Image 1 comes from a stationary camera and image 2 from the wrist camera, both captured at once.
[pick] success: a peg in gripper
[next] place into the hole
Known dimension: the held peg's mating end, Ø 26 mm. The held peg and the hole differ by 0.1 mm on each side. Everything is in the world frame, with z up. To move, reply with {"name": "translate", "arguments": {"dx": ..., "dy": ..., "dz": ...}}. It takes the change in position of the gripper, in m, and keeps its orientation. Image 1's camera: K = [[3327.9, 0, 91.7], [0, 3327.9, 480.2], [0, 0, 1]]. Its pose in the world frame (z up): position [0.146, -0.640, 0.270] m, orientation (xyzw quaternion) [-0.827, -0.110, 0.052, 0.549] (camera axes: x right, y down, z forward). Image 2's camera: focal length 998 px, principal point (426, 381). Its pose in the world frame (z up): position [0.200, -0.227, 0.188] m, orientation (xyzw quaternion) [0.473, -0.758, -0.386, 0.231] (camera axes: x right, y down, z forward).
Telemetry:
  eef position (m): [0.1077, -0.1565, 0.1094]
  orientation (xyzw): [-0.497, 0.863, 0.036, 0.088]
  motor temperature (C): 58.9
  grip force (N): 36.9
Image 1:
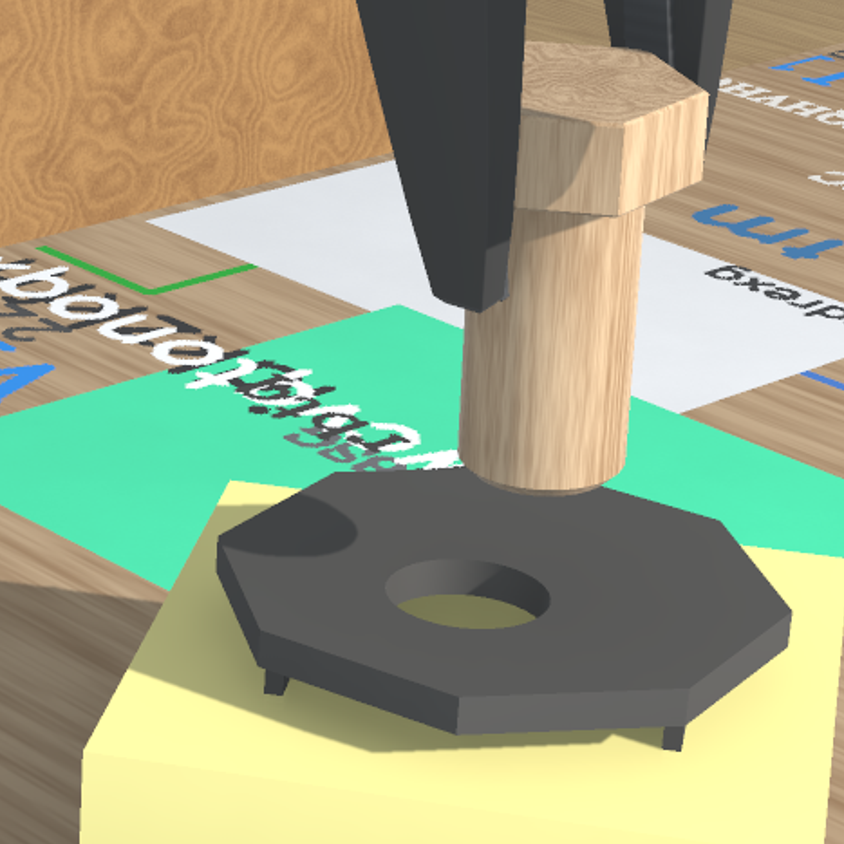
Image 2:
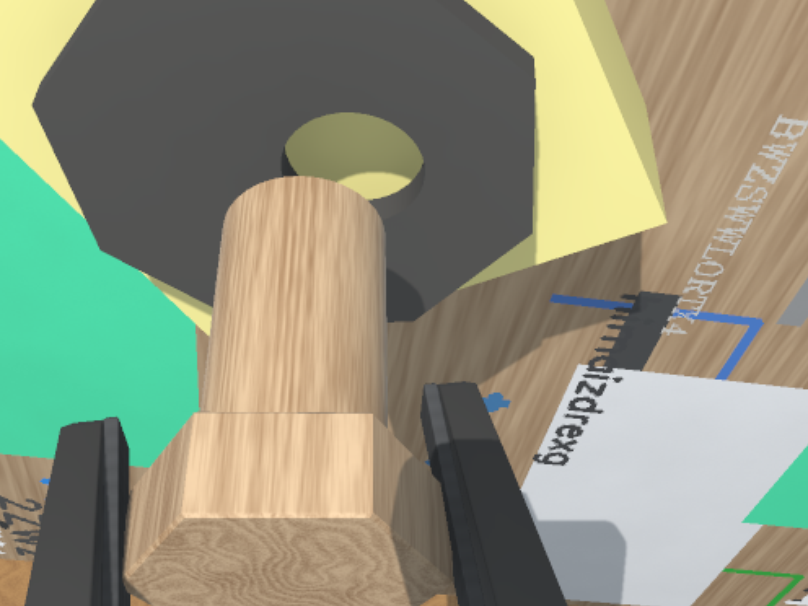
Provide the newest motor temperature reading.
58.9 C
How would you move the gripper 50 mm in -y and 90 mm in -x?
{"name": "translate", "arguments": {"dx": -0.0900, "dy": -0.0500, "dz": 0.0000}}
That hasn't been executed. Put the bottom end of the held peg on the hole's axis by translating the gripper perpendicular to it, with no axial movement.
{"name": "translate", "arguments": {"dx": -0.0094, "dy": -0.0021, "dz": 0.0000}}
